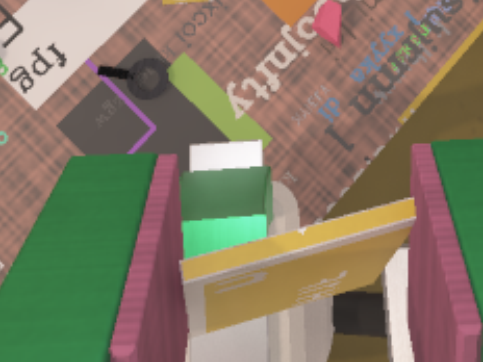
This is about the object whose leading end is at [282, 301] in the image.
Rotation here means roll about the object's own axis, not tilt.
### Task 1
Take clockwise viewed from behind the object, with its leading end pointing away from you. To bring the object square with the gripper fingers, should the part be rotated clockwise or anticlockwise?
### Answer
clockwise
